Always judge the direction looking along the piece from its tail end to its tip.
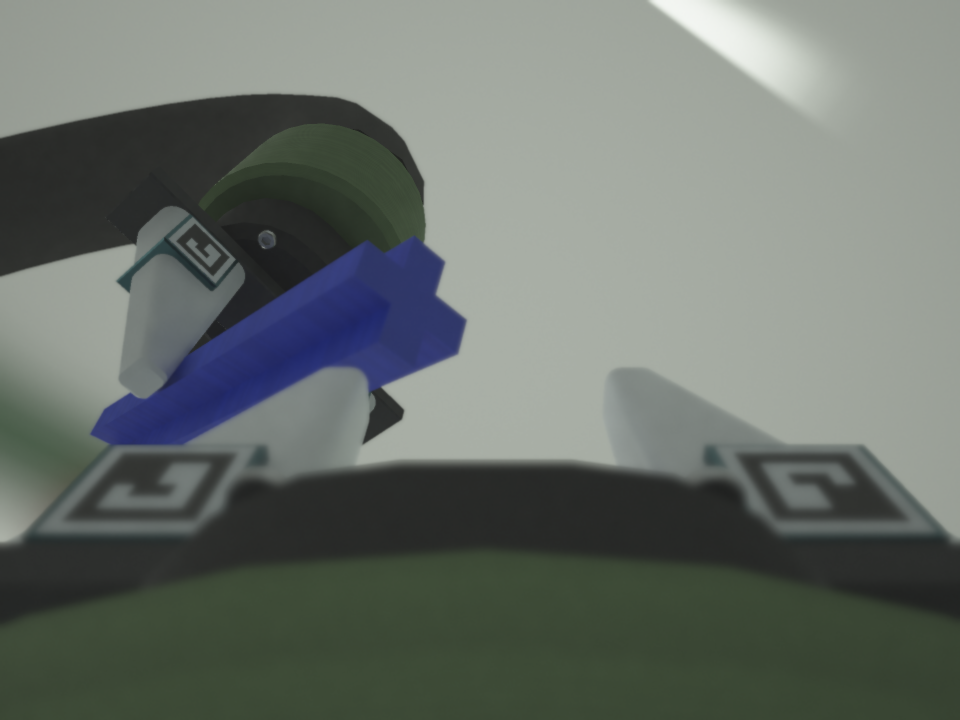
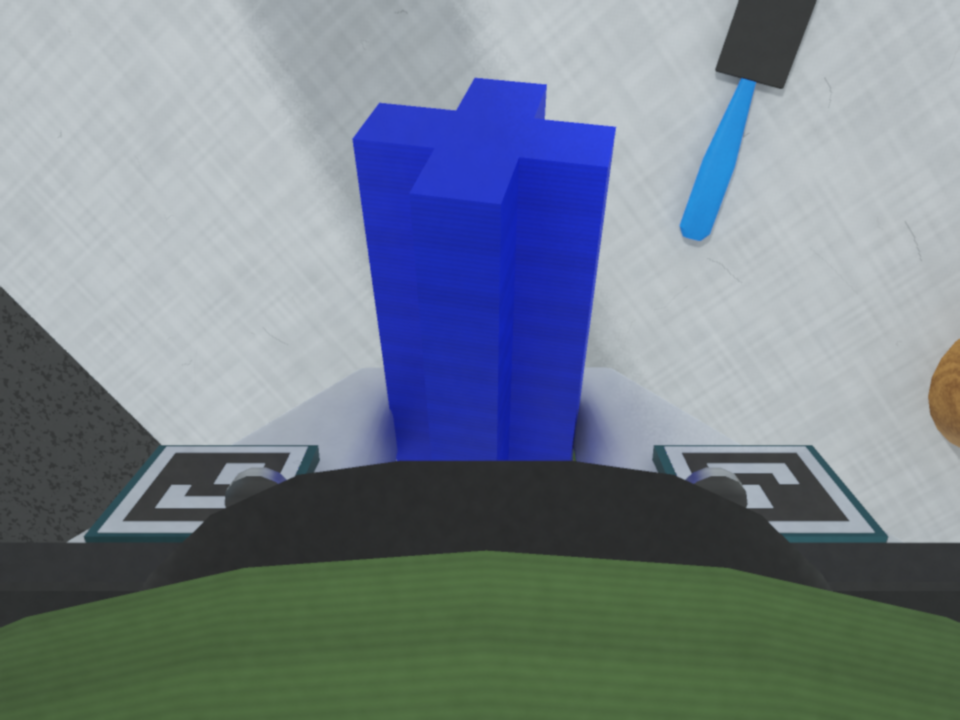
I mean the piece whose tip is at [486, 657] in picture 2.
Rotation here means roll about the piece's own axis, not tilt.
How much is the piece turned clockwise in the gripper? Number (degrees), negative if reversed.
13
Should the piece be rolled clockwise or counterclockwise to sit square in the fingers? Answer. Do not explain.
Counterclockwise
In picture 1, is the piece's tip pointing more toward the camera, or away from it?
Toward
